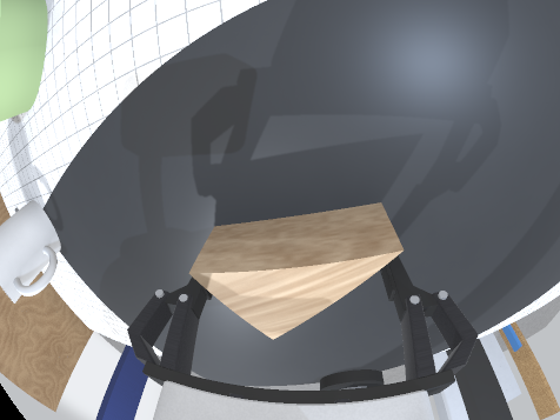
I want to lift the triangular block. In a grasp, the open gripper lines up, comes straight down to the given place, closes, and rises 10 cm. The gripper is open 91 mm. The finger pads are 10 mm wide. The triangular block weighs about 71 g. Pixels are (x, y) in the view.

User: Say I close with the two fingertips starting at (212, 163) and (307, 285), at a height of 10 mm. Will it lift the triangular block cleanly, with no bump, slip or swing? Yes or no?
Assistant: Yes
